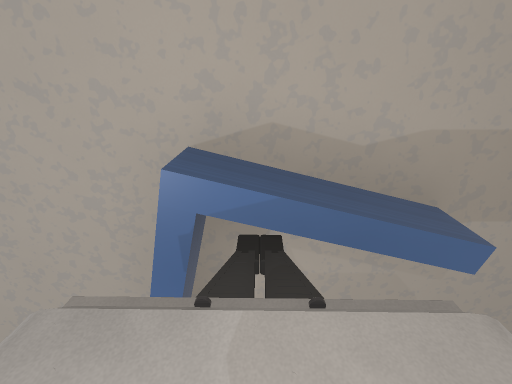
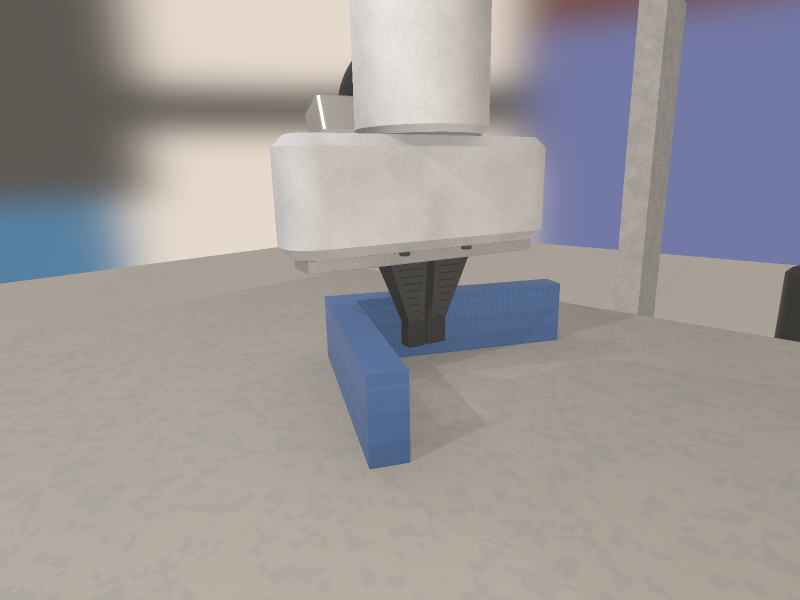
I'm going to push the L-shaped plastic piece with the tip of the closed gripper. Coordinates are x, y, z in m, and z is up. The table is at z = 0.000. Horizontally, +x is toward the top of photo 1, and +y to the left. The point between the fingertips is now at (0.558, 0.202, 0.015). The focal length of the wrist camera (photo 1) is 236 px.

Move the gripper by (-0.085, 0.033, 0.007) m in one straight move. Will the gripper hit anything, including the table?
No

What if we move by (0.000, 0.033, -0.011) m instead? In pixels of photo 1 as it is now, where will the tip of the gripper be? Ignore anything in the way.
(199, 228)
